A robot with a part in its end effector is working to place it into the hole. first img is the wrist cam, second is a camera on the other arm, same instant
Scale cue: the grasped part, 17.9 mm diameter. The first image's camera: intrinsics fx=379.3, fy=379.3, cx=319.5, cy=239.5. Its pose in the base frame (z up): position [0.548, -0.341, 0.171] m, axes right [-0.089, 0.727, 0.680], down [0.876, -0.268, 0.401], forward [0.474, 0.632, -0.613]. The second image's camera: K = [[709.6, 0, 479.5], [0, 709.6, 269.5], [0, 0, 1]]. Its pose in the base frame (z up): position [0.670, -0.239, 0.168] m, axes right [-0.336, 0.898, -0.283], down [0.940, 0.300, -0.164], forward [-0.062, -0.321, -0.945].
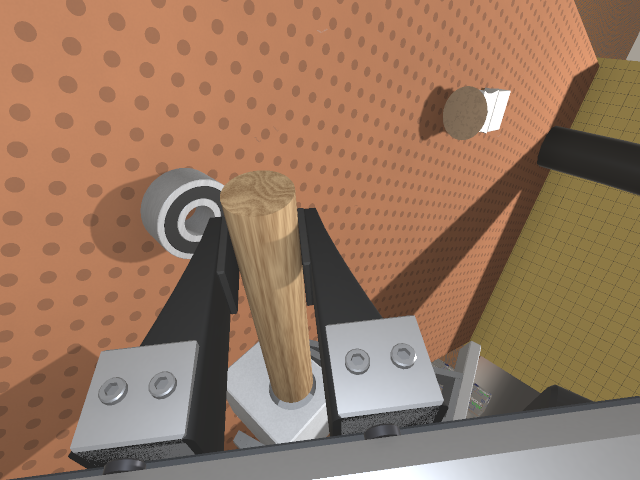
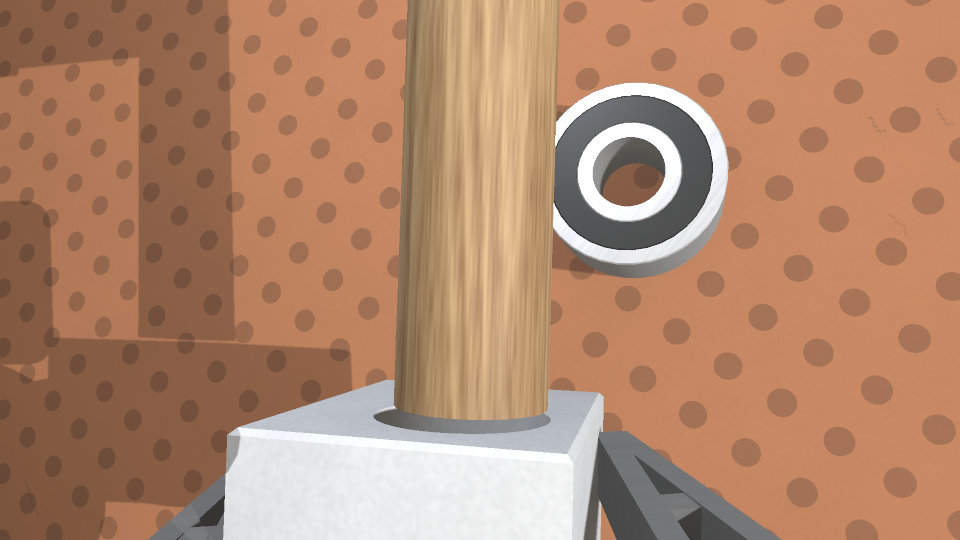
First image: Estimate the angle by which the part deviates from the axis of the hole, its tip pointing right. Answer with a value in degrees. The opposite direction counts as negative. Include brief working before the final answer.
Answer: Tip at (292, 381)
50 mm back along its center line: (280, 316)
If it were straight, that would be at (279, 316)
The difference has a component of 1.0 px right
At about 2.99 px/mm, that's 1.0 / 2.99 = 0.3 mm
Its rear end leans asin(0.3 / 50) = 0° that way
So: 0
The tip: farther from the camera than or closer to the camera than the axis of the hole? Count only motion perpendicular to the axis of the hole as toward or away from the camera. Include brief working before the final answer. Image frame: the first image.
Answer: The first image: tip at (292, 381), hole at (292, 385)
The second image: tip at (470, 405), hole at (462, 416)
Let g be the gap along the axis, d the offset away from the first image's camera, and s the offset to the right in the first image
s ≈ 0.2 mm
In the first image it looks 1.5 mm out along the axis: 0.42 g + 0.91 d = 1.5
In the second image it looks 1.2 mm out along the axis: 0.98 g + 0.12 d - 0.13 s = 1.2
Solving: g = 1.1 mm, d = 1.1 mm
So: farther
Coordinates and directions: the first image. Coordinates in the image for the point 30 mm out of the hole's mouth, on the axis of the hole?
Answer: (285, 350)
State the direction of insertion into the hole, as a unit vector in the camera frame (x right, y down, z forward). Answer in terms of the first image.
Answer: [0.04, 0.71, 0.71]
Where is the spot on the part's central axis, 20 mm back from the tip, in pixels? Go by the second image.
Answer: (476, 234)
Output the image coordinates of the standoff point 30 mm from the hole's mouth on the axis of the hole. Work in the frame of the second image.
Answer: (469, 159)
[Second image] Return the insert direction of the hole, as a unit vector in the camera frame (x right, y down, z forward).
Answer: [-0.03, 1.00, -0.03]
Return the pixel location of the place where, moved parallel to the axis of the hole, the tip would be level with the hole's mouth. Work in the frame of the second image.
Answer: (470, 415)
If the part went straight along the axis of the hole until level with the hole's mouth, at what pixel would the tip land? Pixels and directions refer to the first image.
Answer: (292, 383)
